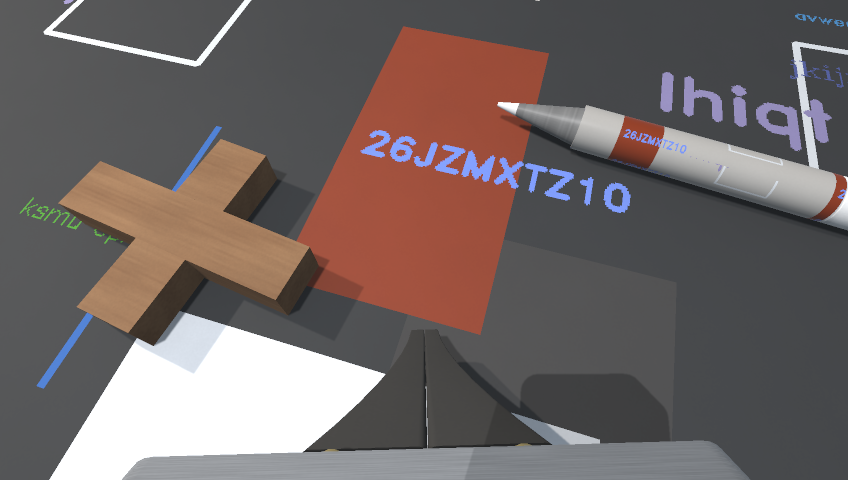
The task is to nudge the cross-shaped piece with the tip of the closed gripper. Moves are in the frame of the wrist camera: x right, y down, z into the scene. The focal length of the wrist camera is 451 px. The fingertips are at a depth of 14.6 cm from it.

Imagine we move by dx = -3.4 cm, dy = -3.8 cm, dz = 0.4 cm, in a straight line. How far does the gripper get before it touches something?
All the way
